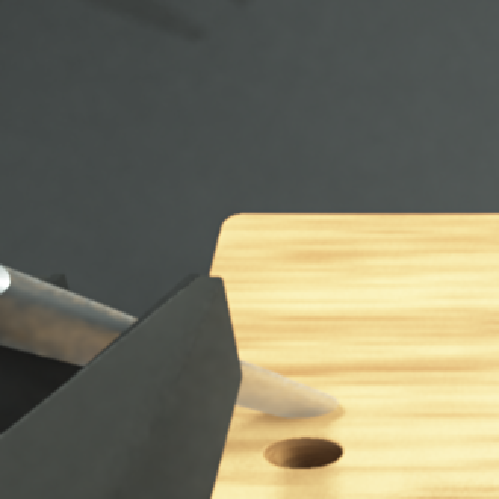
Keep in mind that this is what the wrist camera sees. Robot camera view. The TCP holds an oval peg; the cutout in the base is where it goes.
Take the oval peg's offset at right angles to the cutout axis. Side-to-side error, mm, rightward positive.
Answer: 0.9 mm

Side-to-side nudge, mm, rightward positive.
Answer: -0.9 mm

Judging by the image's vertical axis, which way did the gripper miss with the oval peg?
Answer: Up

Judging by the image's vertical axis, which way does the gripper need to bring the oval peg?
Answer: Down

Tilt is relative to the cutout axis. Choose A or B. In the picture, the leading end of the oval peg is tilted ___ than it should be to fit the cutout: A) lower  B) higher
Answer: B

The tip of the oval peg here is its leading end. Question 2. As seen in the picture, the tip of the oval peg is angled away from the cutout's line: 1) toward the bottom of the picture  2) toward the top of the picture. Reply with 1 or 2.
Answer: 2
